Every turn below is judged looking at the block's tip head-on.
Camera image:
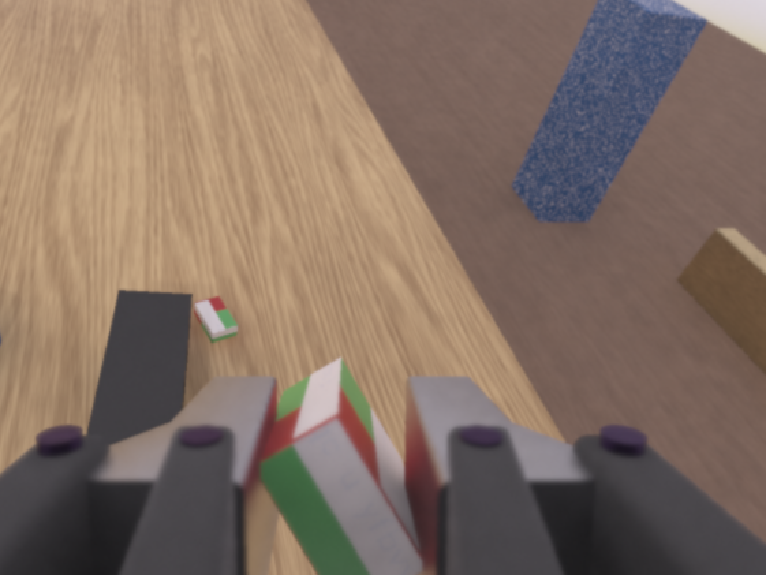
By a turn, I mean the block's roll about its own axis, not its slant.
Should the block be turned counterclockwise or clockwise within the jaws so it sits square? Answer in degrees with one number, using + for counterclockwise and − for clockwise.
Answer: 31
